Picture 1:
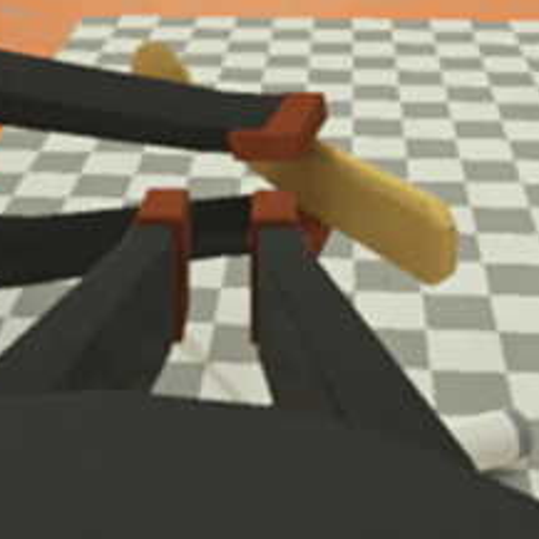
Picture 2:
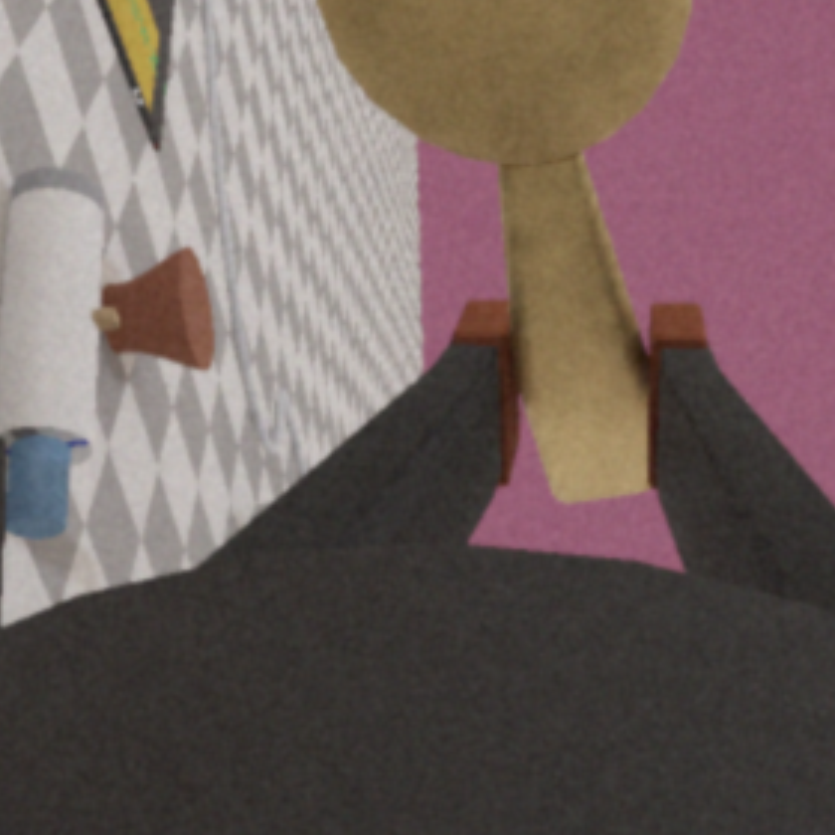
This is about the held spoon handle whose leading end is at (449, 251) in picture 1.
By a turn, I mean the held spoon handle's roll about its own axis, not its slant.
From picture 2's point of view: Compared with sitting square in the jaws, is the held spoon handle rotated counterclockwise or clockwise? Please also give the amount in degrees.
8.8° counterclockwise
